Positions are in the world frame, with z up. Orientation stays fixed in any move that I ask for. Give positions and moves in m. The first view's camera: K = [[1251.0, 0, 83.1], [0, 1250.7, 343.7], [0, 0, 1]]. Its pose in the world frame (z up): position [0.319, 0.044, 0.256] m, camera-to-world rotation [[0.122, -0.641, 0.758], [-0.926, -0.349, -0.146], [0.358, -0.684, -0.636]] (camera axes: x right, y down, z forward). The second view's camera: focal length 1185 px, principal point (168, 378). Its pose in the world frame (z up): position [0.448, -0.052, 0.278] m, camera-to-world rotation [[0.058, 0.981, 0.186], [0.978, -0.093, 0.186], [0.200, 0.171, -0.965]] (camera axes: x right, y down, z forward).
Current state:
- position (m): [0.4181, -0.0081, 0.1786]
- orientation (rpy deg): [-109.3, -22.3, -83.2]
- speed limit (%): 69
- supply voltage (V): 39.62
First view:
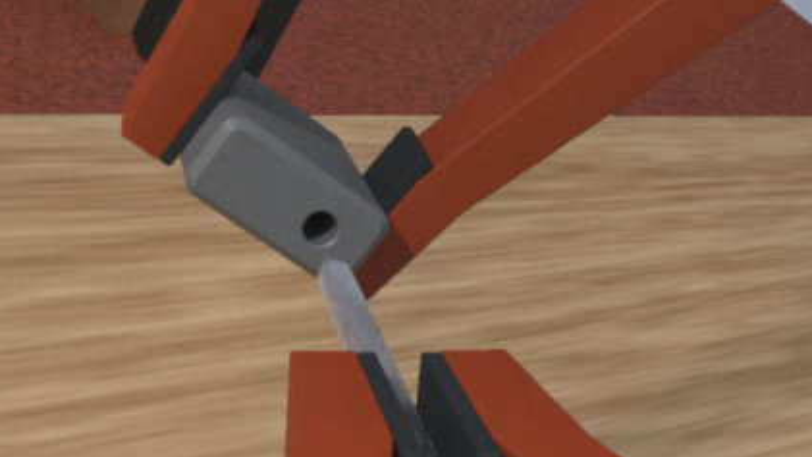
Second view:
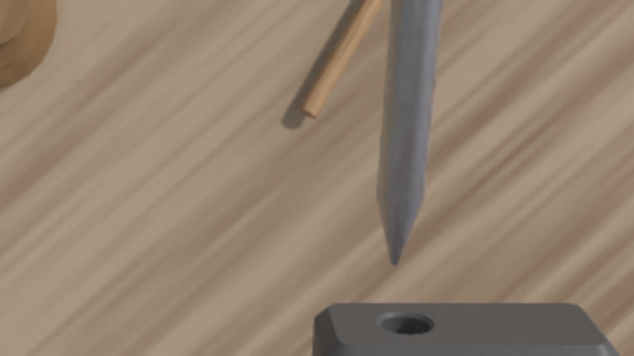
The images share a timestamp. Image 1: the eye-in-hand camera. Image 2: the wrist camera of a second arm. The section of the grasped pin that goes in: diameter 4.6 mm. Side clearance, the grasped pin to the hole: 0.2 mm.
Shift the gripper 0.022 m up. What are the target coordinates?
[0.4181, -0.0081, 0.2006]
